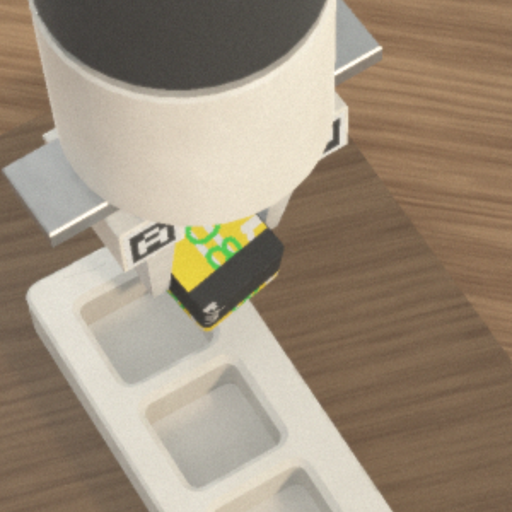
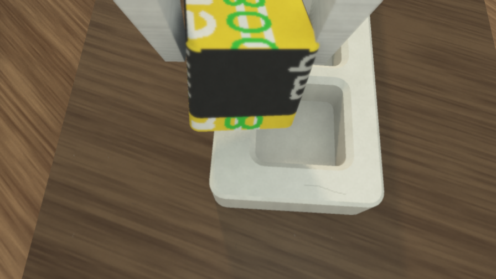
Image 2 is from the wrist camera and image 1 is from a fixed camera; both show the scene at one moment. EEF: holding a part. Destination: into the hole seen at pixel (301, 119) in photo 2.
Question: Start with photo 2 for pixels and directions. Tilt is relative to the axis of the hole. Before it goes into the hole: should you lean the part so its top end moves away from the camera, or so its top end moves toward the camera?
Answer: toward

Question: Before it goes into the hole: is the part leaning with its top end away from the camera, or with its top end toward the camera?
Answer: away

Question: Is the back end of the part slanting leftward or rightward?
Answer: It slants rightward.

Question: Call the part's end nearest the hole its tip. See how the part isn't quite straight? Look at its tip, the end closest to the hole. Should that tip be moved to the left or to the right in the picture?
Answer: Right

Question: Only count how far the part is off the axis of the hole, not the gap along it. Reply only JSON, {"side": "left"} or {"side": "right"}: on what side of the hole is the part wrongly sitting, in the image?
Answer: {"side": "left"}

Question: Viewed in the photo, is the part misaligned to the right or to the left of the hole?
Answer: Left

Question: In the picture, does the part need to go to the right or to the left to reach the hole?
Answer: It needs to go to the right.

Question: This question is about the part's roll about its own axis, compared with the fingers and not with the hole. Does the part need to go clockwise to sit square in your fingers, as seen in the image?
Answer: Yes

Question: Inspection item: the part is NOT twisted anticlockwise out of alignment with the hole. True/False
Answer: False

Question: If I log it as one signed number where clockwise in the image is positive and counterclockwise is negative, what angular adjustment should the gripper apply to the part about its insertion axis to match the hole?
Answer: 10°
